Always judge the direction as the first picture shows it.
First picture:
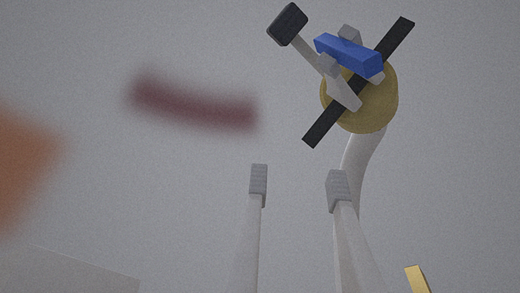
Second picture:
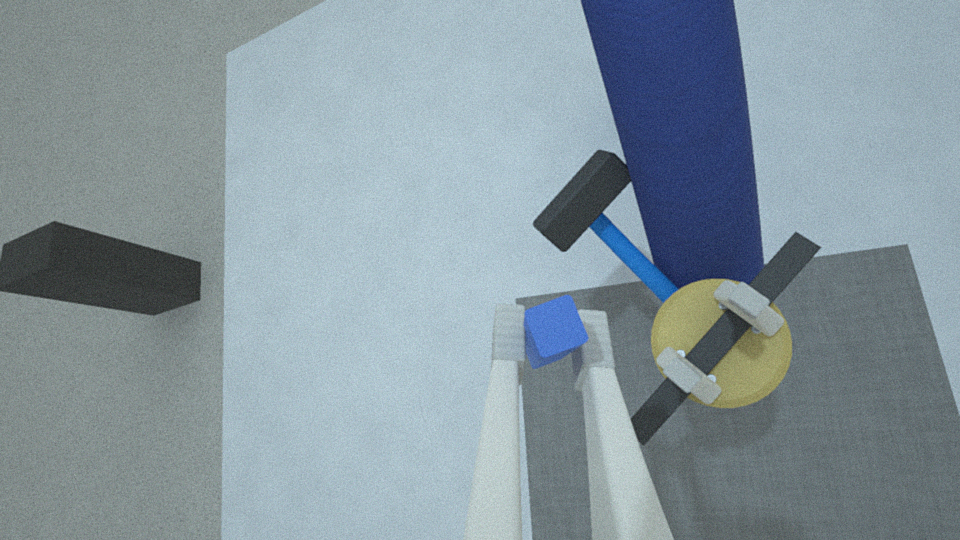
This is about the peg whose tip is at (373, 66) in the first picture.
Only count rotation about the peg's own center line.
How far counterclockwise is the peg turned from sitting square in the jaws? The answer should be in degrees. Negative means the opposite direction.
-24.2

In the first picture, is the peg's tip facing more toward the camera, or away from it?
Toward

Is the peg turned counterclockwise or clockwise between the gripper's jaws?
Clockwise

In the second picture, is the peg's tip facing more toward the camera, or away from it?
Away
